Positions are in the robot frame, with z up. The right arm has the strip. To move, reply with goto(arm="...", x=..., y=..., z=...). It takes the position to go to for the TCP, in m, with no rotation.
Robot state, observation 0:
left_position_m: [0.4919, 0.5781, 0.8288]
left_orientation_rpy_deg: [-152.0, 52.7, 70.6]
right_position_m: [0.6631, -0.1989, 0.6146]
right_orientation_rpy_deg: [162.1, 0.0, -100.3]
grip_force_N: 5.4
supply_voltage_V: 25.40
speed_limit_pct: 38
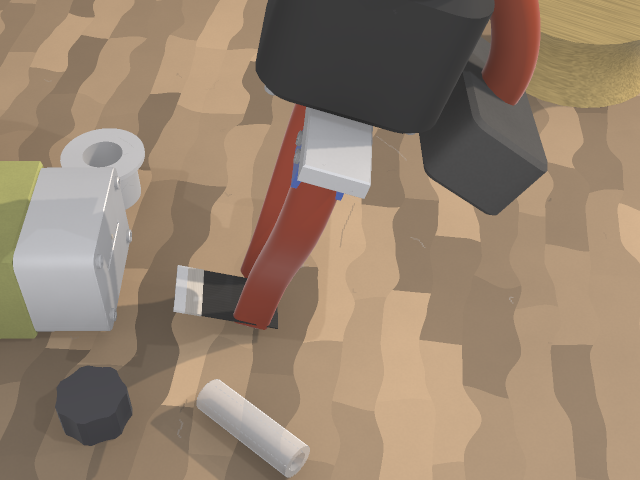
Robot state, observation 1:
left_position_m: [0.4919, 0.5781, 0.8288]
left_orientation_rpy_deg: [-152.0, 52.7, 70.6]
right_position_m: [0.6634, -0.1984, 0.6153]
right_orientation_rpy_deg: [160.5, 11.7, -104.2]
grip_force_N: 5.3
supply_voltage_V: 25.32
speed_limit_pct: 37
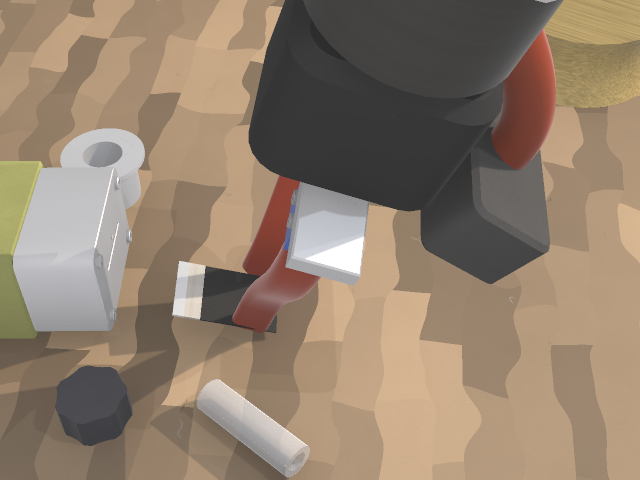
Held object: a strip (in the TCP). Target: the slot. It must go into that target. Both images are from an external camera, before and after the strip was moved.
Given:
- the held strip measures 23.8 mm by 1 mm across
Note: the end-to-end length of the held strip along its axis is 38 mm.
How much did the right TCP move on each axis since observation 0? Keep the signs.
[0.0003, 0.0005, 0.0007]
